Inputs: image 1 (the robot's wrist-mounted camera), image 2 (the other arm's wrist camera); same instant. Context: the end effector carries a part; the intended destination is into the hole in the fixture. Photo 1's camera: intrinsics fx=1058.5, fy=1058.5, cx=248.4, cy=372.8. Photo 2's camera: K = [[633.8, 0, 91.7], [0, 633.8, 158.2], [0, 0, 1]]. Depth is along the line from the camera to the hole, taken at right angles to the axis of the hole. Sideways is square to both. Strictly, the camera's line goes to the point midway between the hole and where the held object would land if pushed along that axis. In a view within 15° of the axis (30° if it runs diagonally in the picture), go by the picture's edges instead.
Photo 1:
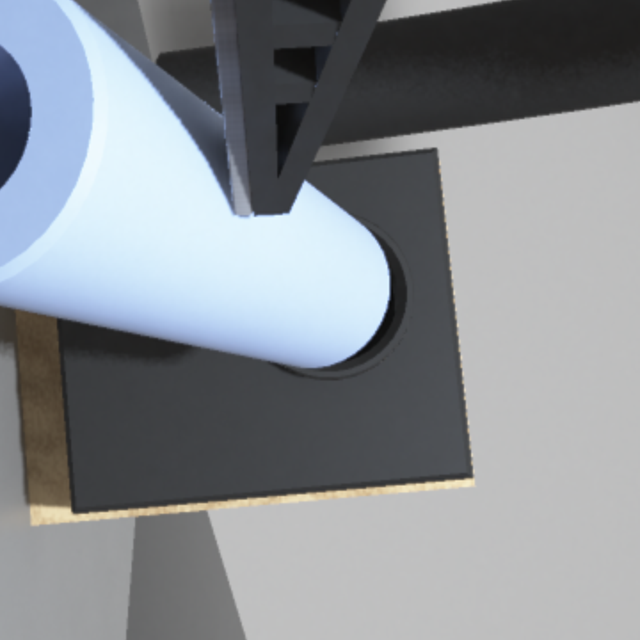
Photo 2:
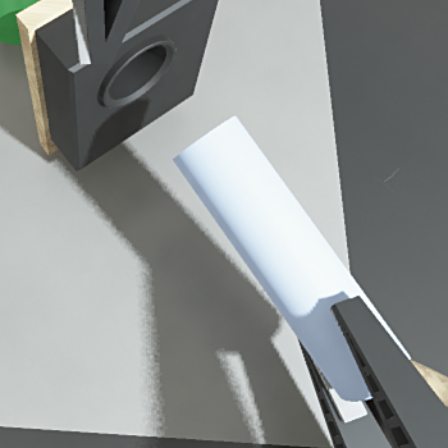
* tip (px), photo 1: x=310, y=288
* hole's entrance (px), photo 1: x=328, y=294
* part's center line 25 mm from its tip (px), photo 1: x=267, y=268
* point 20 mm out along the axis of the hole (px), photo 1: x=326, y=280
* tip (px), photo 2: x=203, y=138
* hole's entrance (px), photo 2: x=140, y=76
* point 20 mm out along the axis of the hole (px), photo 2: x=170, y=110
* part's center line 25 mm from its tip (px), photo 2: x=240, y=189
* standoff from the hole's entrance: 36.6 mm
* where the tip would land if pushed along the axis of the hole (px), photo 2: x=147, y=75
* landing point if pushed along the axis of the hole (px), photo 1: x=316, y=313

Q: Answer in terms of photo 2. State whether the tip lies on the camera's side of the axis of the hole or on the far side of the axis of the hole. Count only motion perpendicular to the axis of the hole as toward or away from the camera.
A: far side

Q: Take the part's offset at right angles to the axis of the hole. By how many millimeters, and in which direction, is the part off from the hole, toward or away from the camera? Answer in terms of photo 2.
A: 4.4 mm away from the camera

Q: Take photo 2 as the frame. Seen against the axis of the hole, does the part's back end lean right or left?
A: left

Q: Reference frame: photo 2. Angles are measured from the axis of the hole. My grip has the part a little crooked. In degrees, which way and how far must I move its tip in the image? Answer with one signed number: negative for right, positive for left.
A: 6°

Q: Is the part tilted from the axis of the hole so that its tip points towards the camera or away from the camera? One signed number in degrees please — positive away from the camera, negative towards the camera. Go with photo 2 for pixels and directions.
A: -13

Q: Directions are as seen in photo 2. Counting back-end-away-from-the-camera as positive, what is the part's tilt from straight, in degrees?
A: 13 degrees

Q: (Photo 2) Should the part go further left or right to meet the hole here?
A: left

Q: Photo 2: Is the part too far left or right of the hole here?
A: right

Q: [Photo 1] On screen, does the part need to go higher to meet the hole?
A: Yes

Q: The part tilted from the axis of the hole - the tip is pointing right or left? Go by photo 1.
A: right
